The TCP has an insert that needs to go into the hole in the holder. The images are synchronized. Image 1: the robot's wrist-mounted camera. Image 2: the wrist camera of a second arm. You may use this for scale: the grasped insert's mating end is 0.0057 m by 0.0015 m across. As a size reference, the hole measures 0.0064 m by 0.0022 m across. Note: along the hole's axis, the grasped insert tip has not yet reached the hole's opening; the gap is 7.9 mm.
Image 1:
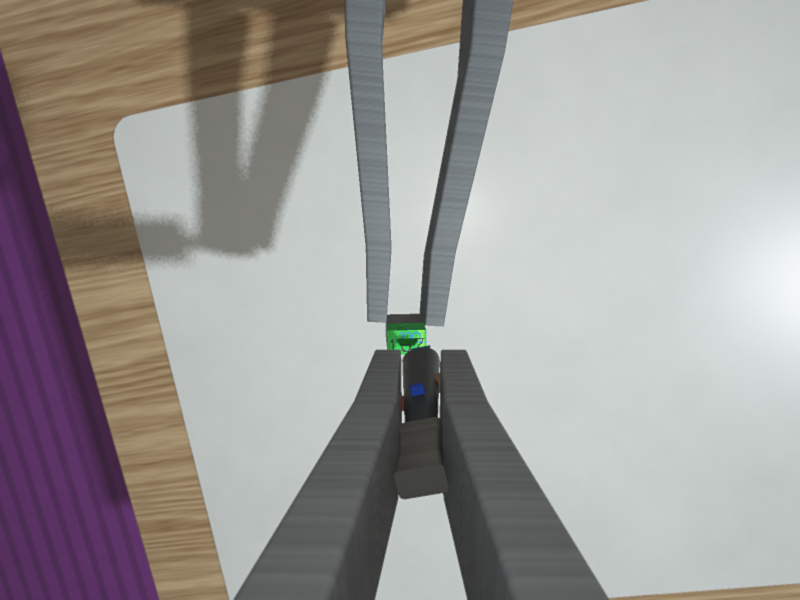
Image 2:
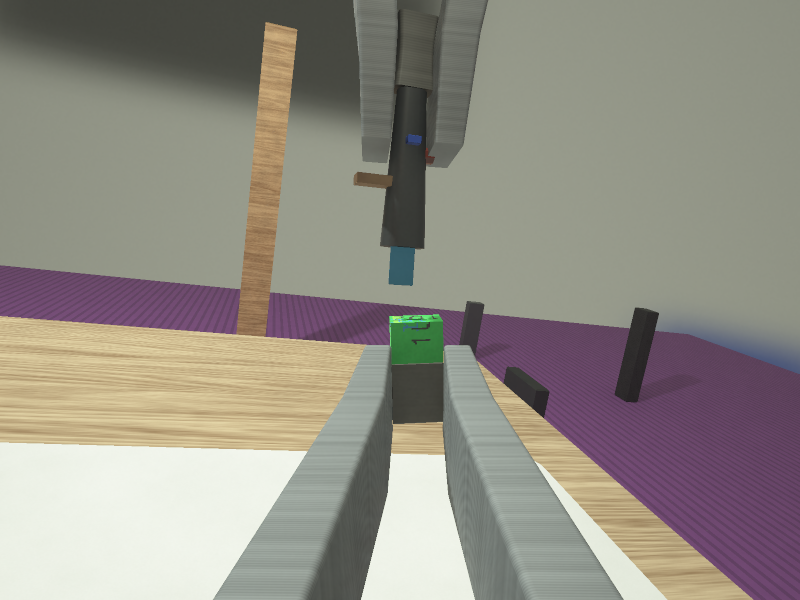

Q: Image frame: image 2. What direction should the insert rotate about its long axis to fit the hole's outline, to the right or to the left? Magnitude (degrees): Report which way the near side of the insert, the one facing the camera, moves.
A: left, 12°
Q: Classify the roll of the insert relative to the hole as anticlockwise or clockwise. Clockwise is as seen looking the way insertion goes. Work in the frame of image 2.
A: anticlockwise
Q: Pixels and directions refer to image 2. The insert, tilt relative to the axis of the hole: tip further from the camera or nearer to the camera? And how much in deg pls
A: nearer, 8°
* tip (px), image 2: (399, 285)
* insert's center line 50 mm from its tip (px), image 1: (421, 451)
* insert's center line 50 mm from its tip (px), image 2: (413, 61)
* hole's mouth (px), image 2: (415, 318)
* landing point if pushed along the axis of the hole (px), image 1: (418, 341)
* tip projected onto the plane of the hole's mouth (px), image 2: (400, 319)
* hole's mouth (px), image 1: (407, 342)
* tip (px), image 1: (421, 349)
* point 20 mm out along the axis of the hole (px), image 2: (414, 231)
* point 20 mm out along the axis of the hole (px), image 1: (412, 362)
